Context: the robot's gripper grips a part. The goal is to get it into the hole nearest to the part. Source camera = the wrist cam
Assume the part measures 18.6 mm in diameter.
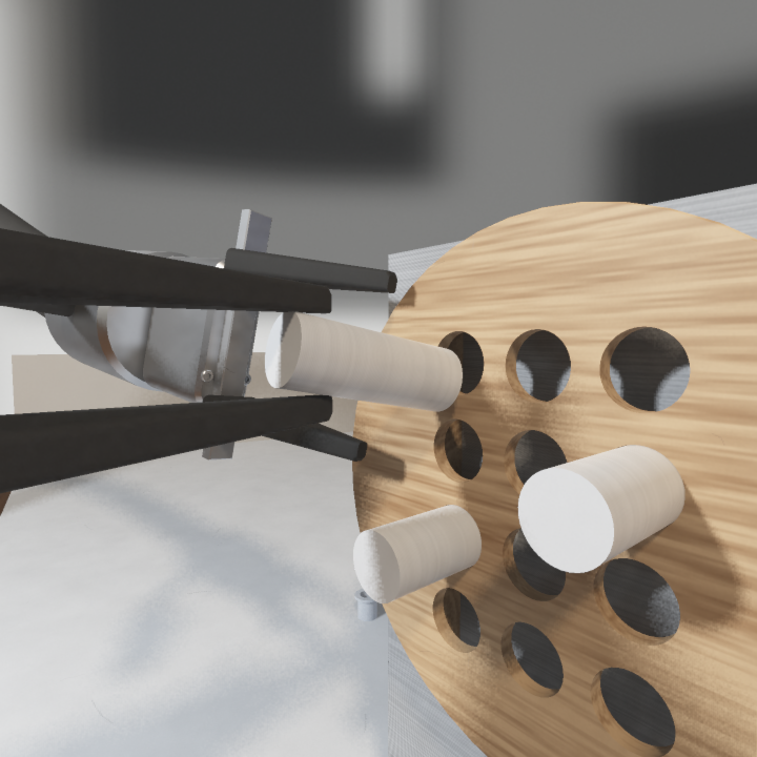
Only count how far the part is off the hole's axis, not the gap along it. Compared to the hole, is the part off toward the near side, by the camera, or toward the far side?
Toward the far side, 4 mm.
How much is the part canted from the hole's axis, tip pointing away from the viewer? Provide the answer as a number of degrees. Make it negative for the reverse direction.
-4
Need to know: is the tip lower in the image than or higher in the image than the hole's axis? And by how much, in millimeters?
Lower, 5 mm
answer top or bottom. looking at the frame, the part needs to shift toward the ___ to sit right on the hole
top
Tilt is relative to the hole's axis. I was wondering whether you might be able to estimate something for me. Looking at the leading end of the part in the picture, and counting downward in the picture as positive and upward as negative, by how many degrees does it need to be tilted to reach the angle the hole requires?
-11°
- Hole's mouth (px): (457, 363)
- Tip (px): (439, 379)
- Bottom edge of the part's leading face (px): (436, 411)
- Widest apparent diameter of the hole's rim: 64 px
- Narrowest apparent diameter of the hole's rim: 49 px
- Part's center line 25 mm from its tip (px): (370, 366)
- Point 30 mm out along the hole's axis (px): (380, 366)
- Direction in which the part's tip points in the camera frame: [0.80, 0.15, 0.59]
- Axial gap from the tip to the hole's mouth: 5 mm
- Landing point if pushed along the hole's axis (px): (449, 379)
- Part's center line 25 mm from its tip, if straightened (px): (373, 384)
